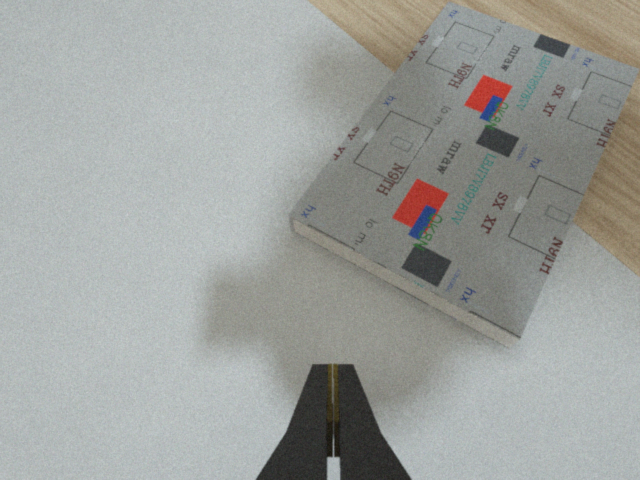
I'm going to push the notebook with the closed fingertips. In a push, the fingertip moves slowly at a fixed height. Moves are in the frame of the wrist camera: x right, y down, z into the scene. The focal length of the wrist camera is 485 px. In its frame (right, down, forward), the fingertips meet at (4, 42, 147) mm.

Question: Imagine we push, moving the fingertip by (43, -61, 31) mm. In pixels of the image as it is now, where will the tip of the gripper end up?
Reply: (448, 187)

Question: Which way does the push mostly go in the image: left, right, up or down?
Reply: up

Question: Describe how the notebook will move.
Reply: It slides along with almost no turn.
